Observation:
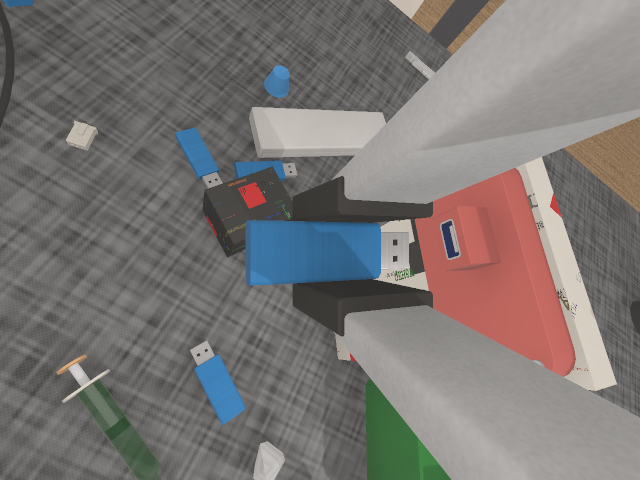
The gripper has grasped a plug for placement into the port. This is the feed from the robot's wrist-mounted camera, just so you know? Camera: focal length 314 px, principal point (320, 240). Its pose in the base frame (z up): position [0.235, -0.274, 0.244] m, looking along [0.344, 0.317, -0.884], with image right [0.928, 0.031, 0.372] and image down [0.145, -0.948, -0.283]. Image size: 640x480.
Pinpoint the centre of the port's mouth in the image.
(450, 239)

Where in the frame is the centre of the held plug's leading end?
(405, 250)

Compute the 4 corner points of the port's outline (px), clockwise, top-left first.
(440, 224), (451, 220), (459, 255), (448, 258)

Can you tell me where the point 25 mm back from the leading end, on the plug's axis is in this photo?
(338, 251)

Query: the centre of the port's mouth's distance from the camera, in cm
12.1 cm

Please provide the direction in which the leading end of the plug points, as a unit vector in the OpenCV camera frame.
[0.92, 0.00, 0.39]

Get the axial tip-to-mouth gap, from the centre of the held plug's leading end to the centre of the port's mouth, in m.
0.0183

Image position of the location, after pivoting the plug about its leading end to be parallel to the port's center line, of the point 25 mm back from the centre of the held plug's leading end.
(338, 251)

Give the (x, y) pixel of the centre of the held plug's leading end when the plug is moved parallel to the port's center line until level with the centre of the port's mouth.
(446, 249)

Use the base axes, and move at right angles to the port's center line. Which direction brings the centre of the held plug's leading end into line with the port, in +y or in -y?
+y

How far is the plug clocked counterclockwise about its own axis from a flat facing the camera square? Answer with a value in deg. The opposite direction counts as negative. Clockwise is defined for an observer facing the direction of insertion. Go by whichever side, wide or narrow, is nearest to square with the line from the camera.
-2

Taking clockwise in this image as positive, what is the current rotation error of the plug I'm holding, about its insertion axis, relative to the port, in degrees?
+16°

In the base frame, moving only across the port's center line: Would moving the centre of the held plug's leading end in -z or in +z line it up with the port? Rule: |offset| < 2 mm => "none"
+z

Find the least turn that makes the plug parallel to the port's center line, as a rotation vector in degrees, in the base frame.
[0, 0, 0]

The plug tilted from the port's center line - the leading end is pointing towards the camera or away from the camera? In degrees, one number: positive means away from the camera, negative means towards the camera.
0

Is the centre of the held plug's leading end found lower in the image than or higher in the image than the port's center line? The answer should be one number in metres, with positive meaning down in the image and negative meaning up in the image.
0.0036

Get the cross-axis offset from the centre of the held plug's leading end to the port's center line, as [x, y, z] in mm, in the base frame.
[-0.5, 3.0, 2.4]

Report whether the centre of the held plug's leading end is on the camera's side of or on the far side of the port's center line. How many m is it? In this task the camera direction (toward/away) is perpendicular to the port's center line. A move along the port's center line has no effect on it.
0.0015 m to the far side

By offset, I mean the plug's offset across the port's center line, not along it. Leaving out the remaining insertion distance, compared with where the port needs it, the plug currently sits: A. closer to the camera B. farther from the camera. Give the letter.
B
